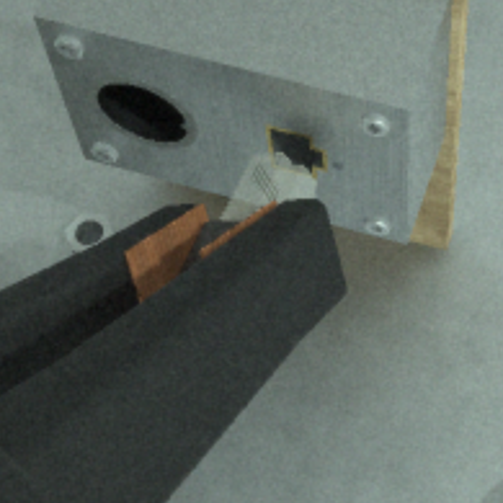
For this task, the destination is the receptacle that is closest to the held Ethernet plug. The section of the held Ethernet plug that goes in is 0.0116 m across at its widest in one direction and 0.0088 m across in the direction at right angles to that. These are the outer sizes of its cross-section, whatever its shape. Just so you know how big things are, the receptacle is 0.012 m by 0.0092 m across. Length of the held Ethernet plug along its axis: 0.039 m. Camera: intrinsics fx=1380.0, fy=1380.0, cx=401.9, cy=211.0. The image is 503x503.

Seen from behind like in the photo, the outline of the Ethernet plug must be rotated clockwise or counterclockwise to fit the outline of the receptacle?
clockwise
